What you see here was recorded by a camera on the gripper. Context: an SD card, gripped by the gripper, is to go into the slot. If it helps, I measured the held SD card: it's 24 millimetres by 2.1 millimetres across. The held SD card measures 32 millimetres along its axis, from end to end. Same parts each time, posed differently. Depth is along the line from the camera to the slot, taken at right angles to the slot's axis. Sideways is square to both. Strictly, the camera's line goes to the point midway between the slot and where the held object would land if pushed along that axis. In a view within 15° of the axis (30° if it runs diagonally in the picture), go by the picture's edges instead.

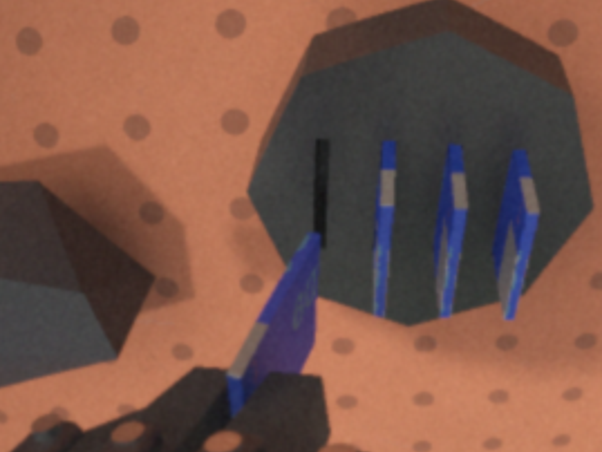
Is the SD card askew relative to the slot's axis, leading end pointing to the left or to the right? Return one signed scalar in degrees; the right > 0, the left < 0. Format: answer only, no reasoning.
16.7

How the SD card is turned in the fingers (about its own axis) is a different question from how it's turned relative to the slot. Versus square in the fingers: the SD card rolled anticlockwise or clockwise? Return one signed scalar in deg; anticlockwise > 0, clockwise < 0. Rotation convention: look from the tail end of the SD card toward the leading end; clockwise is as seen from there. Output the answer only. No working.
-14.3

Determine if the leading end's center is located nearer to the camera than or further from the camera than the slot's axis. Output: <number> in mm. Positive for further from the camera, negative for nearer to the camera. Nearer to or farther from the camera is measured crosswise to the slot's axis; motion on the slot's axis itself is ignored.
5

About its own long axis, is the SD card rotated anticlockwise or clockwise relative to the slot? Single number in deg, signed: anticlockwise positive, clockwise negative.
-2.5

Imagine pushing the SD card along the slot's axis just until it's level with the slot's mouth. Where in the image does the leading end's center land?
(319, 220)

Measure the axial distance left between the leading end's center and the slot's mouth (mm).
19

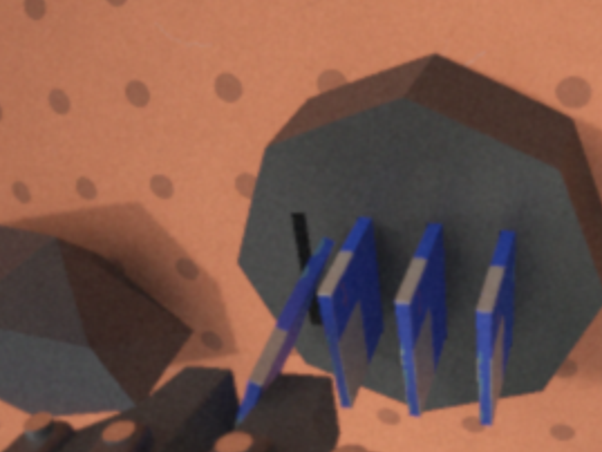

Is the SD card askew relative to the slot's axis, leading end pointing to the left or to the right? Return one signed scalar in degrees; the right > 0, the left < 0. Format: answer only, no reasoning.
-0.8

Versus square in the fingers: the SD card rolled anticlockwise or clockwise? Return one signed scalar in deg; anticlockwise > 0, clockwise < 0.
-28.7

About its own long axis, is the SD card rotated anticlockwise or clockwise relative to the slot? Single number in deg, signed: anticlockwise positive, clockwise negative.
-25.1

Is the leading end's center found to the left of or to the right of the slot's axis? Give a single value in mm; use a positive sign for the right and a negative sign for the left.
2

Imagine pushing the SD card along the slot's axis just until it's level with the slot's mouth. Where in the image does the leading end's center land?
(318, 273)

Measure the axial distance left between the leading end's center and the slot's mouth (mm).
4

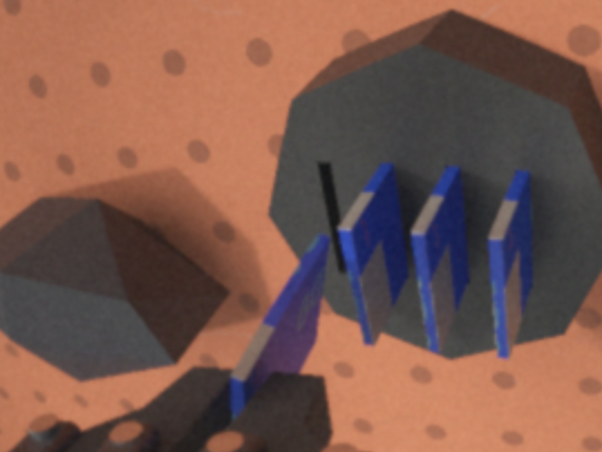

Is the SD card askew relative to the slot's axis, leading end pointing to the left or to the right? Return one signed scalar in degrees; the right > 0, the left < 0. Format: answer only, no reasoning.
0.0

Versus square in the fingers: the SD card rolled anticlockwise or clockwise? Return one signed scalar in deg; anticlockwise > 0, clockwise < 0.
-18.2

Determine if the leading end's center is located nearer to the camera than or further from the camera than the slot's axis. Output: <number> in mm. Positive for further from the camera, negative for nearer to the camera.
1

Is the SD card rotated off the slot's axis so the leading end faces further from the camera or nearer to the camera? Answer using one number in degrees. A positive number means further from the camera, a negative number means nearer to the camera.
0.0

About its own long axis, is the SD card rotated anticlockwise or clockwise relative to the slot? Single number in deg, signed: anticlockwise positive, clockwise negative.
-18.2

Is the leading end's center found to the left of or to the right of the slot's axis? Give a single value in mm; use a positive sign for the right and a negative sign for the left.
4

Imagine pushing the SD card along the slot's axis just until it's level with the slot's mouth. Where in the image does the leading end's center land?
(350, 234)

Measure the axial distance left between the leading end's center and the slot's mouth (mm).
16
